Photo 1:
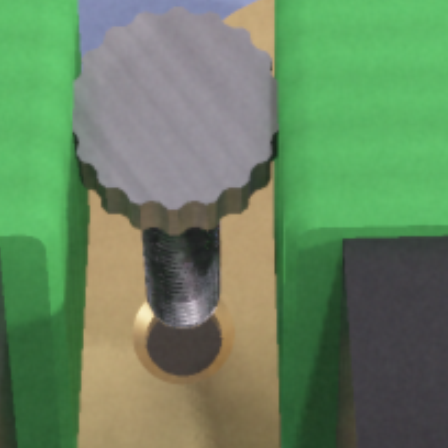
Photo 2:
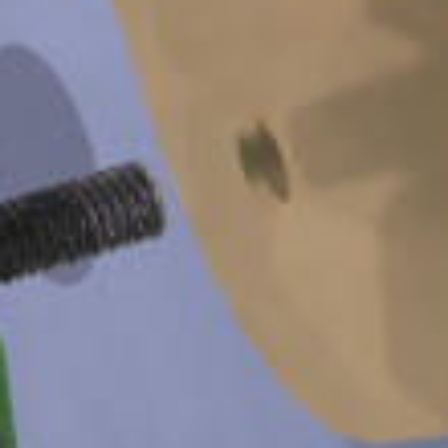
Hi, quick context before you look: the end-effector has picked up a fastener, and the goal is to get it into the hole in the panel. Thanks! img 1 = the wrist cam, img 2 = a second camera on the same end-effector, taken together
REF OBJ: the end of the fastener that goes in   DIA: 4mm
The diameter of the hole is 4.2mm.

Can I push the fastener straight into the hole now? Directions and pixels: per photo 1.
Yes. It's lined up and straight, so push it straight in.
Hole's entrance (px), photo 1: (183, 333)
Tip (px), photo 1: (183, 293)
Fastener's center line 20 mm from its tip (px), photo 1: (177, 140)
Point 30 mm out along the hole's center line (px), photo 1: (171, 102)
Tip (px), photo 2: (149, 197)
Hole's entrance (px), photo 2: (262, 165)
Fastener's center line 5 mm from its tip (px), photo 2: (55, 226)
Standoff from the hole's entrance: 6.1 mm
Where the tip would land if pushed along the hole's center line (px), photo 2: (262, 163)
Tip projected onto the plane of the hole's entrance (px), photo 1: (185, 333)
